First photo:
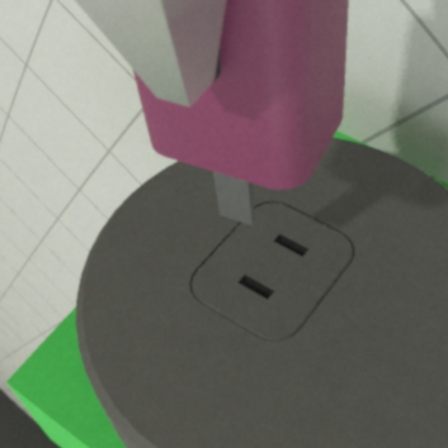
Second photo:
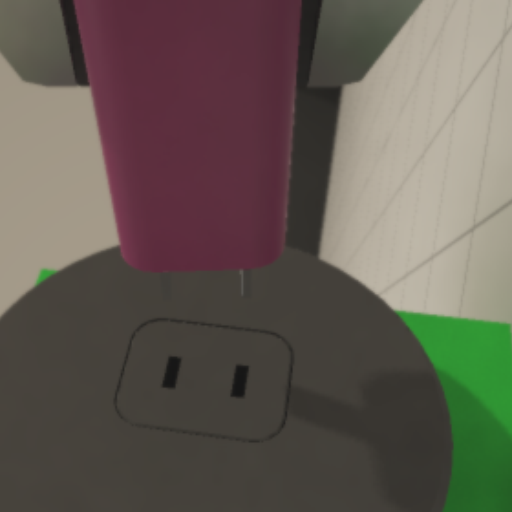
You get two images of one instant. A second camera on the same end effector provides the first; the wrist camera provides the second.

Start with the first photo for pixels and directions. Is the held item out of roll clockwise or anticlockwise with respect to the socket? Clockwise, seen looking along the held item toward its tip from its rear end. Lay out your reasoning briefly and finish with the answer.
Across its tip, its midline runs from (237, 188) to (269, 198)
Matched to the socket, that would run from (239, 186) to (267, 200)
So it's rolled about 9° anticlockwise
Final answer: anticlockwise

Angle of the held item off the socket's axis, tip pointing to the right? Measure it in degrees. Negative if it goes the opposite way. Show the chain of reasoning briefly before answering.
Tip at (253, 193)
30 mm back along its center line: (241, 60)
If it were straight, that would be at (250, 58)
The difference has a component of 9.1 px to the left
At about 6.83 px/mm, that's 9.1 / 6.83 = 1.3 mm
Its rear end leans asin(1.3 / 30) = 2° that way, so its tip points to the right
Final answer: 2

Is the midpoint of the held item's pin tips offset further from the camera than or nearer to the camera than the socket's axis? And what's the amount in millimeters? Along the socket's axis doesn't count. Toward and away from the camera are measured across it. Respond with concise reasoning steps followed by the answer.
The first photo: tip at (253, 193), socket at (273, 265)
The second photo: tip at (207, 286), socket at (205, 376)
Let g be the gap along the axis, d the offset away from the first photo's camera, and s the offset to the right in the first photo
s ≈ -3.9 mm
In the first photo it looks 13.0 mm out along the axis: 0.59 g + 0.81 d + 0.02 s = 13.0
In the second photo it looks 0.4 mm across the axis (right is positive): 0.91 d + 0.42 s = 0.4
Solving: g = 19.1 mm, d = 2.2 mm
Final answer: 2.2 mm further

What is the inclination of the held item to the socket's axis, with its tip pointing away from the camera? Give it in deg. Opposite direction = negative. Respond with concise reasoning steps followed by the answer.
If it were straight, the held item would be seen about 43° from end-on
It's seen about 42° from end-on
Its rear end leans 43 - 42 = 1° nearer to the camera, so its tip points further from the camera
Final answer: 1
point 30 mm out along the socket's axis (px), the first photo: (275, 159)
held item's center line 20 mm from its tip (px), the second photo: (201, 184)
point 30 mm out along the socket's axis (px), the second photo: (204, 258)
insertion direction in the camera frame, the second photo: [0.01, 0.53, 0.85]
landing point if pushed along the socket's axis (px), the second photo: (207, 357)
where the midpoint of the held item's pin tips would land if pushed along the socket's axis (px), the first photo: (254, 256)
